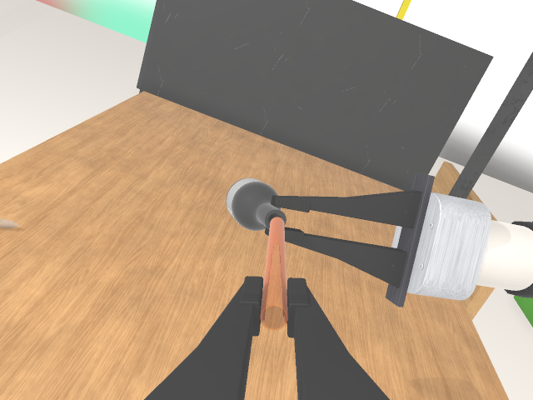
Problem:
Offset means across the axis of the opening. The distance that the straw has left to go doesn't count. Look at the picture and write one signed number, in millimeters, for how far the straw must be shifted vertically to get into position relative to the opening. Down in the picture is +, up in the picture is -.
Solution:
-1.6 mm

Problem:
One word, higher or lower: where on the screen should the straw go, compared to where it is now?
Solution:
higher

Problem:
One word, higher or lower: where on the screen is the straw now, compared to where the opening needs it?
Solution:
lower

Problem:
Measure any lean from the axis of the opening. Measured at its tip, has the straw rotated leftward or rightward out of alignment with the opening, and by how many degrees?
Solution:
Rightward, 15°

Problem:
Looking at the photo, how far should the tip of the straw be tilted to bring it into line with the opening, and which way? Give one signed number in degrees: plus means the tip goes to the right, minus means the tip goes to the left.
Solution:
-15°
